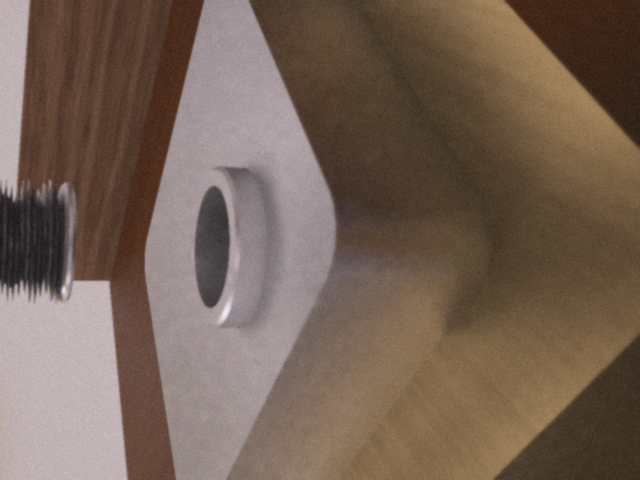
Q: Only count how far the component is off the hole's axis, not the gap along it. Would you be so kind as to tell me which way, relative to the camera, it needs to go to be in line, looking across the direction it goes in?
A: Toward the camera
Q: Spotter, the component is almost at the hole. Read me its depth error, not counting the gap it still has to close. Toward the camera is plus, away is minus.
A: -3 mm
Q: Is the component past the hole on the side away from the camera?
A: Yes
